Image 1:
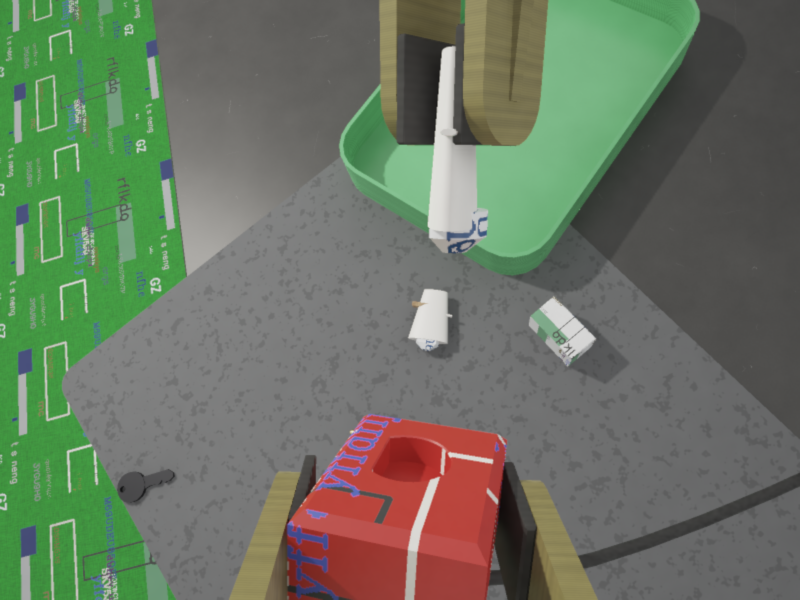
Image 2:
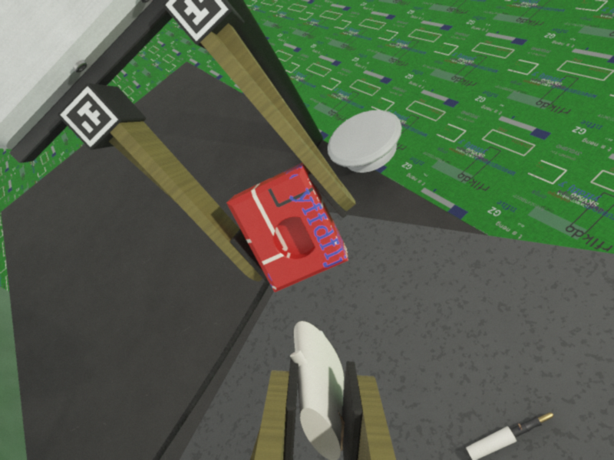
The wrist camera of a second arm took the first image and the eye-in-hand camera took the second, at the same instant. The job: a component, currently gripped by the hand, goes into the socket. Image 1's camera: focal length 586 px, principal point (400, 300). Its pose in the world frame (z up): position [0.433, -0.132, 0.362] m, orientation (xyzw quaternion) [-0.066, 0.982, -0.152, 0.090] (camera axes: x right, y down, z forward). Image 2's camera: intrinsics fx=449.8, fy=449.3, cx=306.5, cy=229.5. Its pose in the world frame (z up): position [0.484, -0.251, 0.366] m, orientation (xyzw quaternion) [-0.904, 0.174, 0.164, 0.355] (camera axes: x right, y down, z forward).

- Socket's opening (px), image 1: (407, 456)
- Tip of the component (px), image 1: (452, 250)
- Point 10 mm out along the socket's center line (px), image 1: (410, 407)
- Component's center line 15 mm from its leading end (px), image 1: (454, 178)
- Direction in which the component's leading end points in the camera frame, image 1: [-0.01, 0.97, 0.24]
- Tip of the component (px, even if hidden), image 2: (318, 346)
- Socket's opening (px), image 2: (295, 238)
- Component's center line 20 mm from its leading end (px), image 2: (319, 384)
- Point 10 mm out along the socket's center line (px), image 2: (292, 246)
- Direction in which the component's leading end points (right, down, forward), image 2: [0.02, -0.25, 0.97]
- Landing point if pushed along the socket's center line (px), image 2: (321, 299)
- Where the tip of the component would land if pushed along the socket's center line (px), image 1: (441, 401)
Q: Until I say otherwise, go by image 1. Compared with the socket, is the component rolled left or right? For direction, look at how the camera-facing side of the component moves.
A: Right
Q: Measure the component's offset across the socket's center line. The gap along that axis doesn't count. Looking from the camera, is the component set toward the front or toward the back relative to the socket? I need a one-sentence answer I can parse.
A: It is set toward the back.
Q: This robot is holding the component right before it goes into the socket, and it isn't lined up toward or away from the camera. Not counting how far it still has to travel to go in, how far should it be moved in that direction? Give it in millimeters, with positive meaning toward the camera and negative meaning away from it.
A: +25.6 mm
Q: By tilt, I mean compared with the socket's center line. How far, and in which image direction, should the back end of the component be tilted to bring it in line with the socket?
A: 2° to the right
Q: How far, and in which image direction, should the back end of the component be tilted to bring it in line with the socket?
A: 2° to the right
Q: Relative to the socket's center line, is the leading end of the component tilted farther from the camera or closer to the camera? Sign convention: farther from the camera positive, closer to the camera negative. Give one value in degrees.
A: -1
